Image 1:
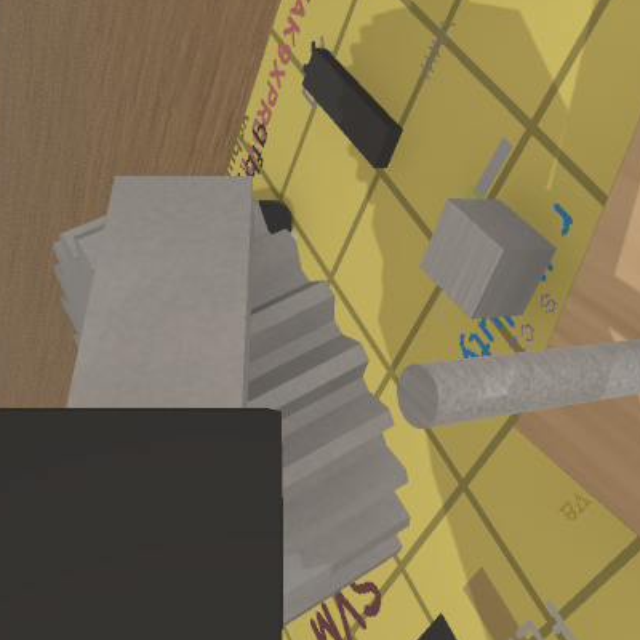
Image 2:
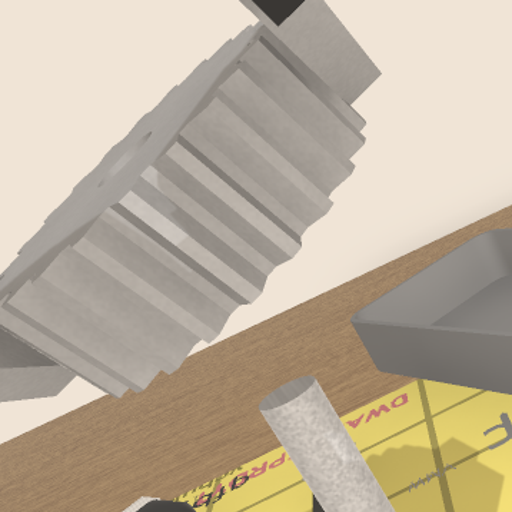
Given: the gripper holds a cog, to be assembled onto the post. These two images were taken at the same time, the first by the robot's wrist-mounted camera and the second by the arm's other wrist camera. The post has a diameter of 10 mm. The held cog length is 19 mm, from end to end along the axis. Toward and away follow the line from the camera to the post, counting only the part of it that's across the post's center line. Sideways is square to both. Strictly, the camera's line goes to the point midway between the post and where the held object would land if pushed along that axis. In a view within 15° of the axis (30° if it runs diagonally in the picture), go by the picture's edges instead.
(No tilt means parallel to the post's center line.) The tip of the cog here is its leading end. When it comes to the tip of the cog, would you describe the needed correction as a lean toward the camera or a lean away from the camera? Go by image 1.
Away
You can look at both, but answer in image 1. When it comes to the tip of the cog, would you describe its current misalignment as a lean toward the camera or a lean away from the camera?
Toward
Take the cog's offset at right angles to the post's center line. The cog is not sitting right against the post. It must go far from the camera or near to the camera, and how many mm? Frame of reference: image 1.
Far from the camera, by 1.1 mm.
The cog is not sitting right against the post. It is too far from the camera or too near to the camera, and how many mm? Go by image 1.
Too near to the camera, by 1.1 mm.
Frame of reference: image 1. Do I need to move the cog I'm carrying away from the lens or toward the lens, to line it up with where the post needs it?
I need to move it away from the lens.
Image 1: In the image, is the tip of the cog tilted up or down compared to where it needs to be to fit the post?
up
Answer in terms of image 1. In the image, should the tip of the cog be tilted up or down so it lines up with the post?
down
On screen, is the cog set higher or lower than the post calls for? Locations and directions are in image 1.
higher
